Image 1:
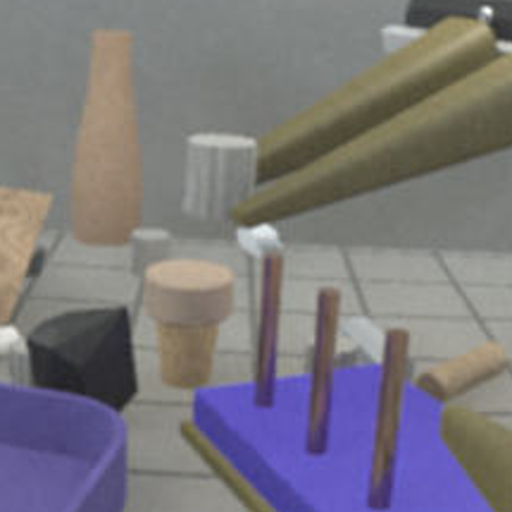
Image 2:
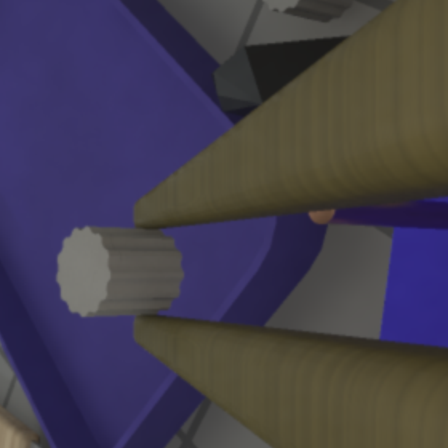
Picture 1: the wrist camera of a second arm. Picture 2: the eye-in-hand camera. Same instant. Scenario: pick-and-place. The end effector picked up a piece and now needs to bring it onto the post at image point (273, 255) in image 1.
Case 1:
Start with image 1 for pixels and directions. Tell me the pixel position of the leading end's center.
(218, 211)
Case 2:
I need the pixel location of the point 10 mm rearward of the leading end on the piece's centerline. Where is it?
(220, 171)
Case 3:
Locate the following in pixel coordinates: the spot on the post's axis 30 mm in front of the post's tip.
(280, 145)
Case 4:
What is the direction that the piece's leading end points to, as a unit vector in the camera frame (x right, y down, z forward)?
[-0.06, 0.98, 0.19]
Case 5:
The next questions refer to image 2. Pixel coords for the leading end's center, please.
(153, 271)
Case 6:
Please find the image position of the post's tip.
(321, 208)
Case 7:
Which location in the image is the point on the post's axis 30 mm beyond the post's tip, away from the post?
(199, 201)
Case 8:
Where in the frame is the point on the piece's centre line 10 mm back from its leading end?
(113, 271)
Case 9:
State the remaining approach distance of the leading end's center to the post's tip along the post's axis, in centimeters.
1.7 cm
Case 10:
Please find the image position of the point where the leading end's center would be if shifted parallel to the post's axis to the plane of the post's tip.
(217, 271)
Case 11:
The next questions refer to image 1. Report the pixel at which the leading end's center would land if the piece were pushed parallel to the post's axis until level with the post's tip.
(215, 279)
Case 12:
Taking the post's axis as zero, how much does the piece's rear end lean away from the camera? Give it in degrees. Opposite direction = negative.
0
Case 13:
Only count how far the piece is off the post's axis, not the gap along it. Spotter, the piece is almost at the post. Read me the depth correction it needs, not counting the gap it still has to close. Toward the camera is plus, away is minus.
-24 mm
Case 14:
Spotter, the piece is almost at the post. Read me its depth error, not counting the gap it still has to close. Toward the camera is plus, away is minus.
+24 mm
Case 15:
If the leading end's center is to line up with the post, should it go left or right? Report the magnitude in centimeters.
1.5 cm right
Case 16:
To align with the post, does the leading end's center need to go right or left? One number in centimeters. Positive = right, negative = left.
1.5
